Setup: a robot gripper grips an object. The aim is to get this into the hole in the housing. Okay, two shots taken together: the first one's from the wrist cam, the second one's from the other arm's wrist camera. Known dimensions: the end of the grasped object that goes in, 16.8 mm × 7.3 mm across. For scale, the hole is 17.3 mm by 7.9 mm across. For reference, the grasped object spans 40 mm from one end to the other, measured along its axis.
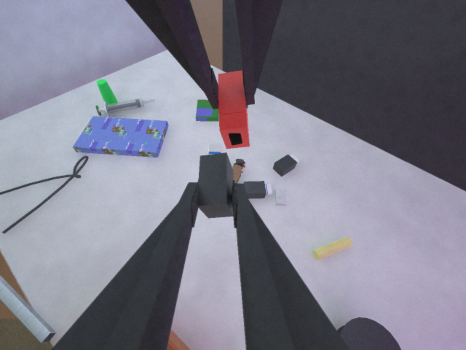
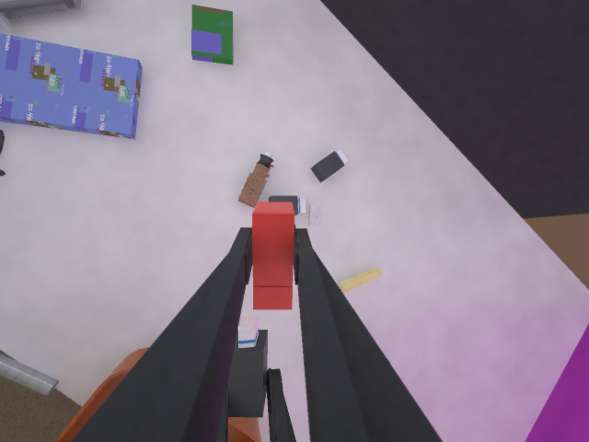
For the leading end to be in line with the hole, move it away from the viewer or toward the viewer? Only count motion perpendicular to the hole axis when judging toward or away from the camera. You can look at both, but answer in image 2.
Away

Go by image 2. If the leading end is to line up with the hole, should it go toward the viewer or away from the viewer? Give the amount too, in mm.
5 mm away

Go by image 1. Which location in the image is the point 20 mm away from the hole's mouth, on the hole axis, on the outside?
[237, 167]

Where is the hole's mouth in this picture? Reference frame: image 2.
[273, 294]

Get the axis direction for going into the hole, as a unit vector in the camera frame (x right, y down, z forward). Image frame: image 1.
[-0.04, -0.95, 0.29]

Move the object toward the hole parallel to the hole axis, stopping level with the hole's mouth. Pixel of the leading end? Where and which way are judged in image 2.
[249, 300]

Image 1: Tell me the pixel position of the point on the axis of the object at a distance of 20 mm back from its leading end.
[217, 178]

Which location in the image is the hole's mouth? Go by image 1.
[235, 139]

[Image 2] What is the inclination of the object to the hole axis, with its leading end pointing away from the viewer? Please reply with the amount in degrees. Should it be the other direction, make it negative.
11

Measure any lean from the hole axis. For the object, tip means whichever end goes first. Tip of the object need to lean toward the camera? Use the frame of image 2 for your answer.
Yes

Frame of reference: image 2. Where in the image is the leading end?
[249, 319]

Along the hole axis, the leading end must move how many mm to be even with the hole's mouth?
10 mm

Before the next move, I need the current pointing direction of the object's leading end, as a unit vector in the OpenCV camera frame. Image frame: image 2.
[0.02, -1.00, -0.07]

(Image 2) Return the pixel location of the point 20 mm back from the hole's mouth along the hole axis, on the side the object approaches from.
[273, 330]

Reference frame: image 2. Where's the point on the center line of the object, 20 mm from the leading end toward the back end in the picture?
[249, 360]

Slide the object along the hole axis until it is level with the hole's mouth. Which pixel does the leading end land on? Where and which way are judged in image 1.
[217, 136]

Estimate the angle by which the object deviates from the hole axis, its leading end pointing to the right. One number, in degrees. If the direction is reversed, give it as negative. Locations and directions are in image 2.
1

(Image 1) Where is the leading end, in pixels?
[217, 150]
